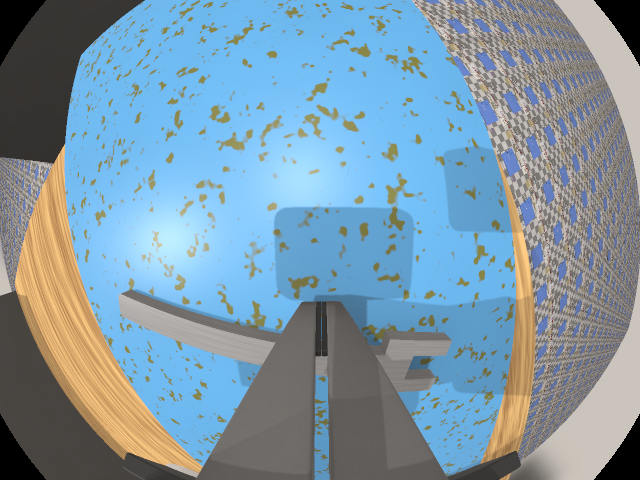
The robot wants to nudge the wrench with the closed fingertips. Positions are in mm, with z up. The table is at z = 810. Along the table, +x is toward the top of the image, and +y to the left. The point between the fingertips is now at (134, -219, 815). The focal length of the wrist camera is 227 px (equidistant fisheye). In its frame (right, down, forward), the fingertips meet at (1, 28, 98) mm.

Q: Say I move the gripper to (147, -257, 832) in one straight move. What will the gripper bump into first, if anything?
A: Nothing

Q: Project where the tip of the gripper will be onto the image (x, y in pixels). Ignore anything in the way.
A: (420, 284)

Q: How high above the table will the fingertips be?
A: 22 mm
